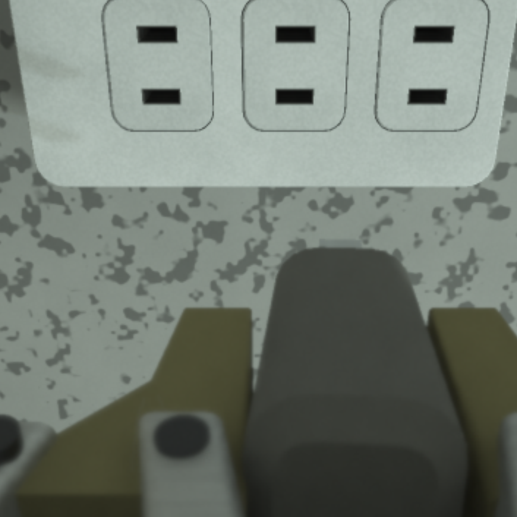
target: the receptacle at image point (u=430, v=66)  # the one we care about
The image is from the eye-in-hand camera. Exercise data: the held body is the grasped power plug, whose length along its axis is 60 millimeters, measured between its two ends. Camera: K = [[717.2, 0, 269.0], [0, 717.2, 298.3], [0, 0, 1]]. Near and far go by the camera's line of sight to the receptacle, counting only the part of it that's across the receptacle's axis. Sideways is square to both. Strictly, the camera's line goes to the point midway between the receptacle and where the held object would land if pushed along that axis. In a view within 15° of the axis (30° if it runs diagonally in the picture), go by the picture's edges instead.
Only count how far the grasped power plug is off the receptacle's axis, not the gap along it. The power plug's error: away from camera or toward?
Away from the camera.

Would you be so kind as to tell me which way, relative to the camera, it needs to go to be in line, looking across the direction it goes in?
Toward the camera

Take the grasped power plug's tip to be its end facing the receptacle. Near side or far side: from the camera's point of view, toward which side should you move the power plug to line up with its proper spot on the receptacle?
Near side

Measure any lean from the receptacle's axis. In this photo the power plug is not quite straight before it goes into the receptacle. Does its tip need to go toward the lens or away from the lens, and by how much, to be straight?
Toward the lens, 8°

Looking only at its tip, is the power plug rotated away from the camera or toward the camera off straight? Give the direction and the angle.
Away from the camera, 8°

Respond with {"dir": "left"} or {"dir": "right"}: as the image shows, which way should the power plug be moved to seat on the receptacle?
{"dir": "right"}

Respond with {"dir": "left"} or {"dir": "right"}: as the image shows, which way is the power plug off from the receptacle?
{"dir": "left"}

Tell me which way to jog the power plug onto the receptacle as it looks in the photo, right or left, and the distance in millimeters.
Right, 31 millimeters
